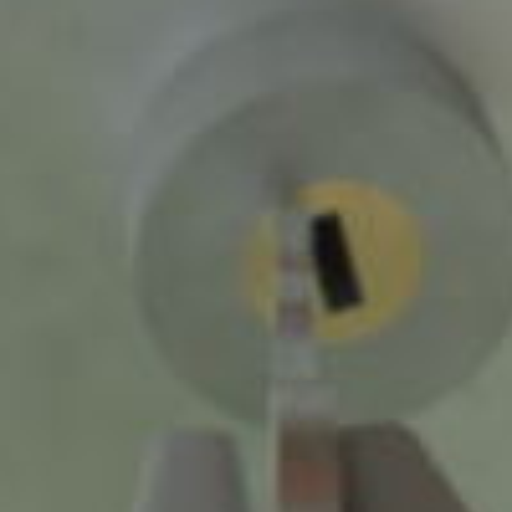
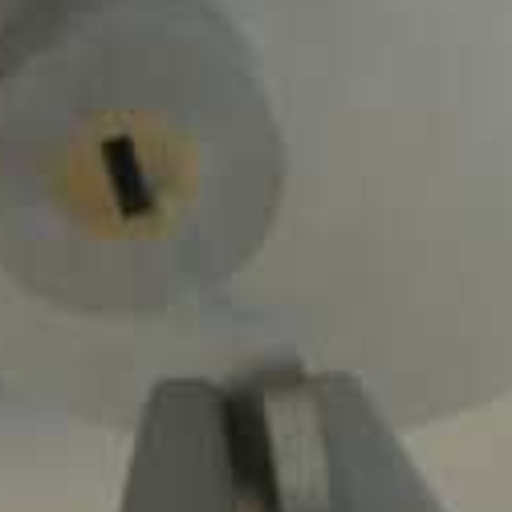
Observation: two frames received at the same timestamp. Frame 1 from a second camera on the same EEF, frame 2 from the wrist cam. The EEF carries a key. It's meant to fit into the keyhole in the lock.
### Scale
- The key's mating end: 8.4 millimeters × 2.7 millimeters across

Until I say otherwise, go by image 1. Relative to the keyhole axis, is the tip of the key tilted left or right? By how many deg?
8° right
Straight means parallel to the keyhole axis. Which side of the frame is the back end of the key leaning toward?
Left
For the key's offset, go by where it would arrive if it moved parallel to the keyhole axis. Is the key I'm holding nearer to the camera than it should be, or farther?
It's nearer than it should be.
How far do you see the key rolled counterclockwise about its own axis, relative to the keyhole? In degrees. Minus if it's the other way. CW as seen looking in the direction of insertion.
-16
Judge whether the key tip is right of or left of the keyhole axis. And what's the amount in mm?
2.4 mm left
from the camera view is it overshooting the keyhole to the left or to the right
to the left
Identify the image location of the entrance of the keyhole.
[332, 262]
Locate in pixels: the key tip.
[288, 218]
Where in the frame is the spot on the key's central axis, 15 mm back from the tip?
[293, 347]
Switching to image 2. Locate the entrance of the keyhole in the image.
[126, 176]
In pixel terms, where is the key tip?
[163, 216]
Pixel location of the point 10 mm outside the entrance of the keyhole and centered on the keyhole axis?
[133, 237]
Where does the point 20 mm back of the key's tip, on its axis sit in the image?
[212, 340]
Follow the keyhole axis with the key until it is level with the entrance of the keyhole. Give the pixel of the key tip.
[162, 214]
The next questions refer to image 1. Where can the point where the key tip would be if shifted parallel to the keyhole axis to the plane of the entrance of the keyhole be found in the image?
[288, 215]
